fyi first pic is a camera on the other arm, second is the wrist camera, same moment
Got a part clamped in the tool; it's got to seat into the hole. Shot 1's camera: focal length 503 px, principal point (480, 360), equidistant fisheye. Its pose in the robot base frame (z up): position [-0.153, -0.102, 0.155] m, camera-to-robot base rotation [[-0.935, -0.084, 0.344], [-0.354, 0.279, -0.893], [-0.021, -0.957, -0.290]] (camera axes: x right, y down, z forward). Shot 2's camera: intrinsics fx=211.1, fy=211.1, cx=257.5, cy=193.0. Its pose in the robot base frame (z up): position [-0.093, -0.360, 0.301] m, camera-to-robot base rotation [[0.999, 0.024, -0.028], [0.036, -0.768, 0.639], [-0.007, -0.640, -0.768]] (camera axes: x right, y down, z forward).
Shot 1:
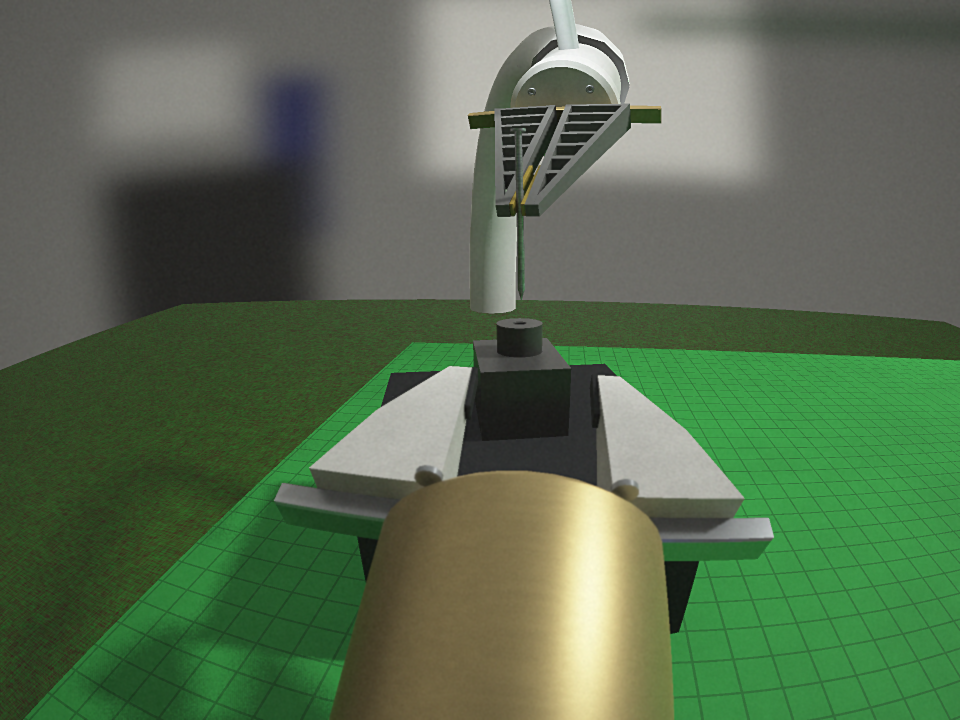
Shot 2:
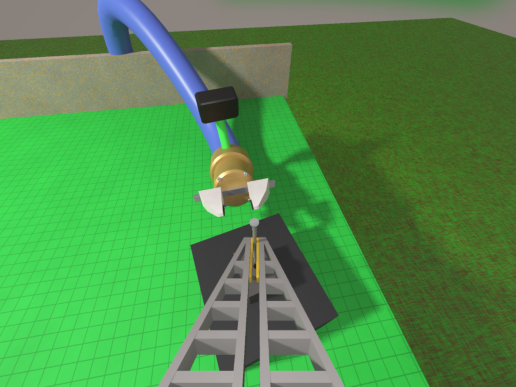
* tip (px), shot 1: (521, 299)
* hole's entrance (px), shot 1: (519, 323)
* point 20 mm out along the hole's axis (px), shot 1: (519, 272)
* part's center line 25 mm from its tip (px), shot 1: (520, 235)
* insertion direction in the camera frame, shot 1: [0.02, 0.96, 0.29]
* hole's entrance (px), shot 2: (256, 266)
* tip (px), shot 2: (255, 262)
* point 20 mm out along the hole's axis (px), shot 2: (255, 257)
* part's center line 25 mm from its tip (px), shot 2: (255, 250)
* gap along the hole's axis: 9.2 mm
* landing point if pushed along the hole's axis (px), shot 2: (255, 266)
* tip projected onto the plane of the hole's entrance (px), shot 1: (521, 322)
